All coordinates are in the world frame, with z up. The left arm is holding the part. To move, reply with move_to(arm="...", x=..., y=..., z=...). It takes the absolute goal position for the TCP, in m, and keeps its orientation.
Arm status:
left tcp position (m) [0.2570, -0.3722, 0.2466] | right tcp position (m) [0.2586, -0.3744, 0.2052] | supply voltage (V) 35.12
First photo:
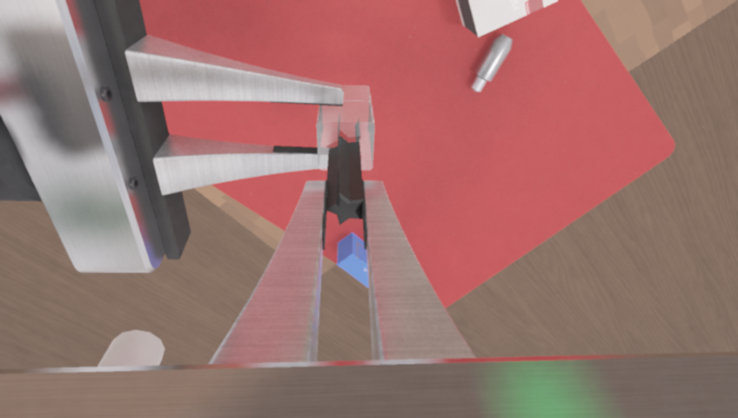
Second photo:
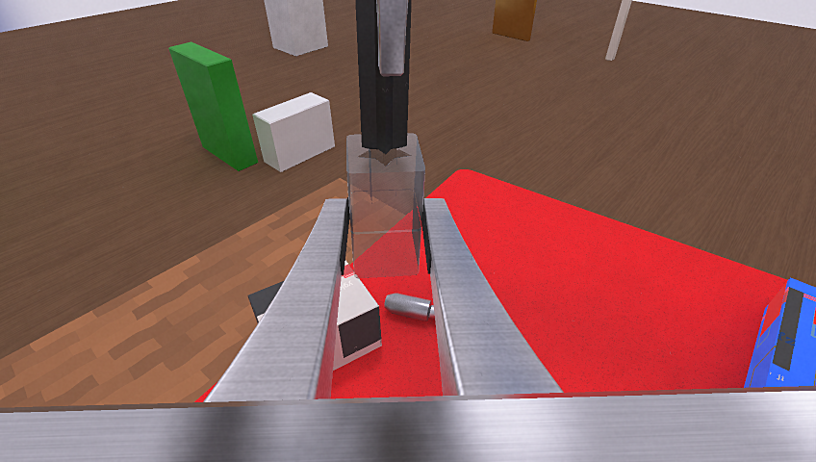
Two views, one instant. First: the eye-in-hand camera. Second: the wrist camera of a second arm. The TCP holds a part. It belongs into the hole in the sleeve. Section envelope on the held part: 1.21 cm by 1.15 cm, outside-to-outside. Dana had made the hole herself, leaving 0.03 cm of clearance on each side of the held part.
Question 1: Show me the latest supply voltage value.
35.12 V
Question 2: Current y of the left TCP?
-0.3722 m
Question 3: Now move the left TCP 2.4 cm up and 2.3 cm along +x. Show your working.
Now at [0.2570, -0.3722, 0.2466]
Move by [0.0230, 0.0000, 0.0240]
x: 0.2570 + 0.0230 = 0.2800
y: -0.3722 + 0.0000 = -0.3722
z: 0.2466 + 0.0240 = 0.2706
Final answer: move_to(arm="left", x=0.2800, y=-0.3722, z=0.2706)
